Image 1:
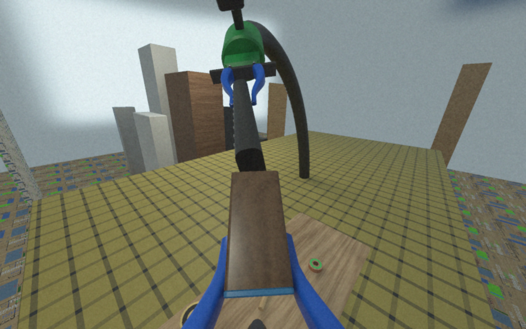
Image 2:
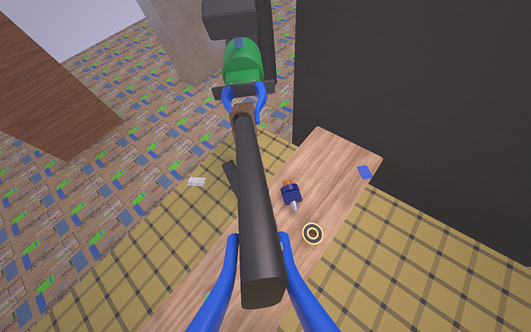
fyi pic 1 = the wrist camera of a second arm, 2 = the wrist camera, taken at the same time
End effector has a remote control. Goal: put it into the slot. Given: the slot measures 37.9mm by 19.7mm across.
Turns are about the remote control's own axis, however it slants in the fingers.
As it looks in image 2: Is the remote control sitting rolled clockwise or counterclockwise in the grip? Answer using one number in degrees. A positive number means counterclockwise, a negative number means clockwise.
-3
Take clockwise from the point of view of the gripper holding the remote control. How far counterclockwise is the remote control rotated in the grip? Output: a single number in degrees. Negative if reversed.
-3
